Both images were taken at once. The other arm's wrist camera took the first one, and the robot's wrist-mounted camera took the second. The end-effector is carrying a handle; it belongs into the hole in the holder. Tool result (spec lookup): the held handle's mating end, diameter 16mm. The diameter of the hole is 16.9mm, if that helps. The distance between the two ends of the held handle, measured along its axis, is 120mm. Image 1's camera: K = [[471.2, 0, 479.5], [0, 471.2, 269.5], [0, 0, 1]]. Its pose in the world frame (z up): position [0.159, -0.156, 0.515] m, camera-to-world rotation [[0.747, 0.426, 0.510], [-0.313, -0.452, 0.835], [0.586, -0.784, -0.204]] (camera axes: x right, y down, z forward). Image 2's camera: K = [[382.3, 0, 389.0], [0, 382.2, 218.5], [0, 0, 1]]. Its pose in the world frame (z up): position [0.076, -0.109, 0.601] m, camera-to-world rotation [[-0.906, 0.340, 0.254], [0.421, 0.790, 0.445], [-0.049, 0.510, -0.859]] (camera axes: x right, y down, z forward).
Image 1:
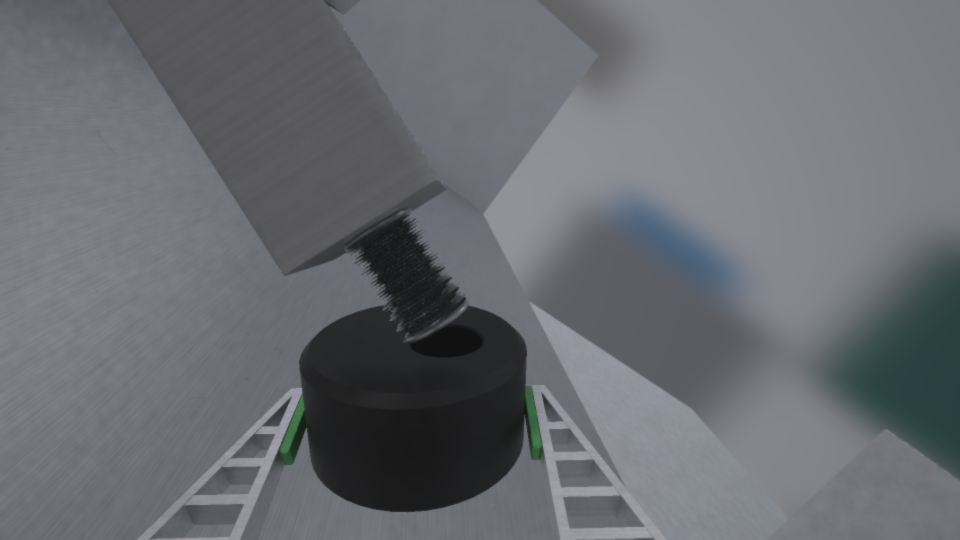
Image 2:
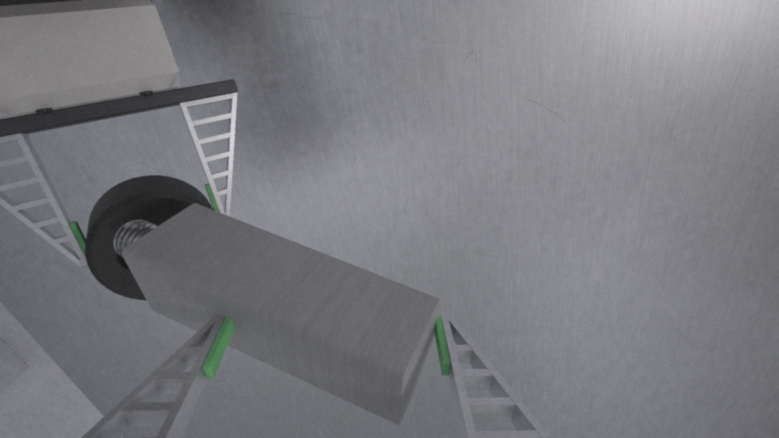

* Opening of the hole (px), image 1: (446, 339)
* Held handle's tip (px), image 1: (438, 323)
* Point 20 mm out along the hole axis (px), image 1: (444, 257)
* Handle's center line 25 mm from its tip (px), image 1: (370, 217)
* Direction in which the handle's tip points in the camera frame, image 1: [0.52, 0.84, 0.11]
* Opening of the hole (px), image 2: (141, 254)
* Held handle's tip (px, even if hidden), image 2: (133, 238)
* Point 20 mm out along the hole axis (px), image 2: (144, 277)
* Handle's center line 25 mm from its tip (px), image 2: (180, 258)
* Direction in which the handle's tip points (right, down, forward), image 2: [-0.90, -0.28, 0.32]
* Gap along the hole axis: 10 mm
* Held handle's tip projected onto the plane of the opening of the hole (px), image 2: (132, 228)
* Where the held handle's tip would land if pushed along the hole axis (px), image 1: (439, 365)
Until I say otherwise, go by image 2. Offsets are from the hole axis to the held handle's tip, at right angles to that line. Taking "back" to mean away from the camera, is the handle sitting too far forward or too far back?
too far forward
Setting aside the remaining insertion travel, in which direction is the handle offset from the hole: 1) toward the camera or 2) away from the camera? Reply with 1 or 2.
1
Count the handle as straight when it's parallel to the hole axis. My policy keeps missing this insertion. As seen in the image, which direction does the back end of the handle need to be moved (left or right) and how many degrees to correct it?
Left, 33 degrees
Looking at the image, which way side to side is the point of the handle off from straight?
Left
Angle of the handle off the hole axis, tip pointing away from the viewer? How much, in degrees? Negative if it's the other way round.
-1
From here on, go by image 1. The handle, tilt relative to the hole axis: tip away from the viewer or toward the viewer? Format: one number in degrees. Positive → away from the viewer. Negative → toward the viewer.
-13
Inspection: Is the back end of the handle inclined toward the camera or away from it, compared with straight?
The back end is inclined 13° away from the camera.
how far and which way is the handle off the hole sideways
2 mm left
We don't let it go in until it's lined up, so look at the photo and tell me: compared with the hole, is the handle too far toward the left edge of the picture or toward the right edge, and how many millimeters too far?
Toward the left edge, 2 mm
